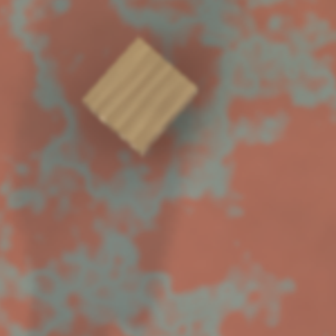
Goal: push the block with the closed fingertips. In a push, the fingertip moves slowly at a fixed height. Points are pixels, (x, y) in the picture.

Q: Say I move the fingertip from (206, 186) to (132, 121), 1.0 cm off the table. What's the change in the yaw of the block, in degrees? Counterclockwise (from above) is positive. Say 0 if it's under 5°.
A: -37
